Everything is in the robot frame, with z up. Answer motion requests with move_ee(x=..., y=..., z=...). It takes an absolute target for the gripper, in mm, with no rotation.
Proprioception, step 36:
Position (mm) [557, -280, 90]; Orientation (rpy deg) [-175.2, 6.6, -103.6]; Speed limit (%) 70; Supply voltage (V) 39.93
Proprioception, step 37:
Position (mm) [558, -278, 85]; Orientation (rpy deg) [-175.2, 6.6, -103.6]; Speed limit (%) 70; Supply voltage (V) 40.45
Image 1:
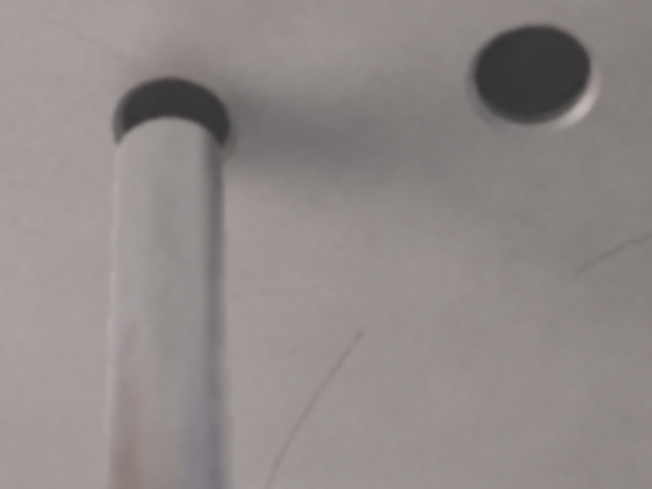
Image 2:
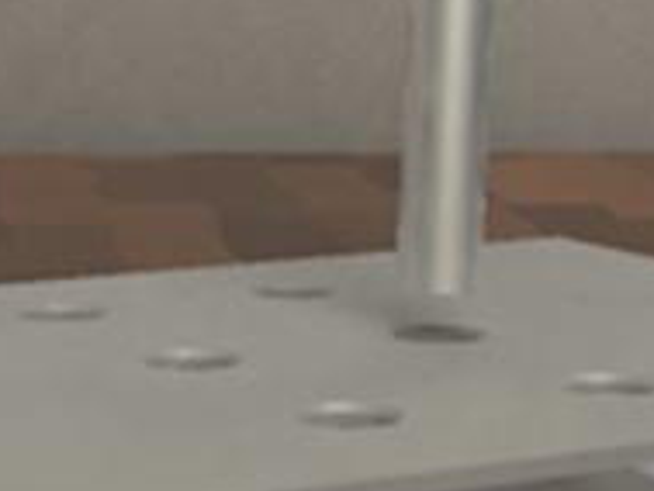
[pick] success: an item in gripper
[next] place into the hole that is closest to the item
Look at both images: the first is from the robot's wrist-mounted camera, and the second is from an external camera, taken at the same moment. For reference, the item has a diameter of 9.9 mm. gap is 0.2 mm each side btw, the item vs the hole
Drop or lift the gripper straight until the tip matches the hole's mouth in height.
move_ee(x=558, y=-278, z=80)
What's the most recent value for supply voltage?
40.45 V
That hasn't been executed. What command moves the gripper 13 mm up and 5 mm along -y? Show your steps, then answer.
Now at [558, -278, 85]
Move by [0, -5, 13]
x: 558 + 0 = 558
y: -278 - 5 = -283
z: 85 + 13 = 98
So: move_ee(x=558, y=-283, z=98)
